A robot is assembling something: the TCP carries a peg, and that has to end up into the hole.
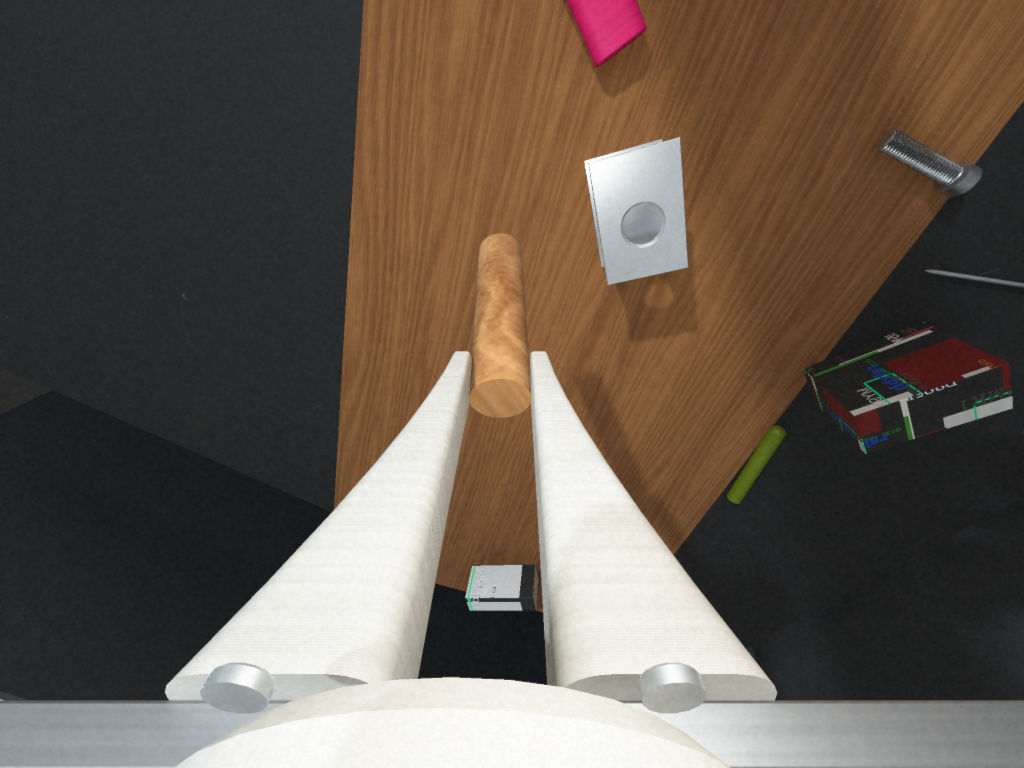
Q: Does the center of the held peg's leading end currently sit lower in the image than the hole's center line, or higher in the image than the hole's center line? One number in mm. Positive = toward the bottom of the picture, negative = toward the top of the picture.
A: 5.8
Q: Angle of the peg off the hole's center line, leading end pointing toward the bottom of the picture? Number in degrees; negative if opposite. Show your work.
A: Leading end at x=500, y=253
50 mm back along its center line: x=500, y=331
If it were straight, that would be at x=479, y=288
The difference has a component of 45.5 px toward the bottom of the picture
At about 2.87 px/mm, that's 45.5 / 2.87 = 15.9 mm
Its rear end leans asin(15.9 / 50) = 19° that way, so its leading end points toward the top of the picture
Answer: -19
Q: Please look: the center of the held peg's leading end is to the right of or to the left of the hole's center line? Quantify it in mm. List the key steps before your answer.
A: Leading end at x=500, y=253, hole at x=642, y=225
Gap along the axis ≈ 42.5 mm
Pushed straight in, it lands at x=511, y=234
Its miss has a component of 130.4 px left
Scale that way ≈ 1.99 px/mm
Offset = 130.4 / 1.99 = 65.5 mm
Answer: Left, 65.5 mm
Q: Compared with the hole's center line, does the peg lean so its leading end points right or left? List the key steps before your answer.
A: Leading end at x=500, y=253
50 mm back along its center line: x=500, y=331
If it were straight, that would be at x=479, y=288
The difference has a component of 18.5 px right
At about 2.99 px/mm, that's 18.5 / 2.99 = 6.2 mm
Its rear end leans asin(6.2 / 50) = 7° that way, so its leading end points left
Answer: Left
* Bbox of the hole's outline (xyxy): [622, 203, 663, 245]
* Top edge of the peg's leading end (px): x=500, y=233
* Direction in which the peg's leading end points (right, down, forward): [-0.03, -0.74, 0.67]
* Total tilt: 20°
